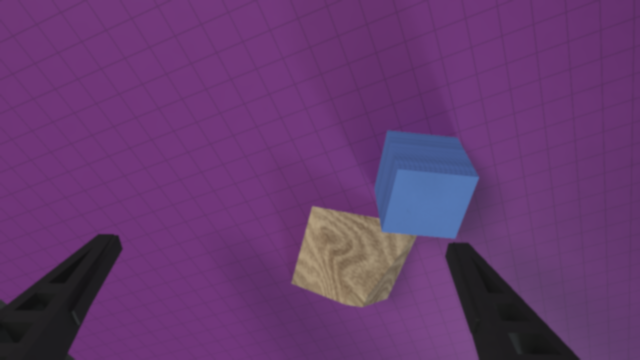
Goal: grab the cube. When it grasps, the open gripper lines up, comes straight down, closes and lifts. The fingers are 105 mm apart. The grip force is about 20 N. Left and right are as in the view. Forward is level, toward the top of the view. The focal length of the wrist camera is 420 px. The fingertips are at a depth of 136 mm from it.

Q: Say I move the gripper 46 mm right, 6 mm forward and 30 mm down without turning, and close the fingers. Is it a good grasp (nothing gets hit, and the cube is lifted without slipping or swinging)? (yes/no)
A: yes

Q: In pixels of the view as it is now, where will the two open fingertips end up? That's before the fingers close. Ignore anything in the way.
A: (272, 173) and (553, 180)

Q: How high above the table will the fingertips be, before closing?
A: 9 mm

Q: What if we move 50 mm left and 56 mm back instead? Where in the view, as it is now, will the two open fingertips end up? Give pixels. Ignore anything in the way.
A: (34, 346) and (297, 351)

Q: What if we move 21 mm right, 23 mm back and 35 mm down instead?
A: (218, 225) and (467, 231)

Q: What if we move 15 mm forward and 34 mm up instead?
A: (45, 293) and (492, 303)

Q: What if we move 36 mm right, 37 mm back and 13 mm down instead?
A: (249, 289) and (513, 295)
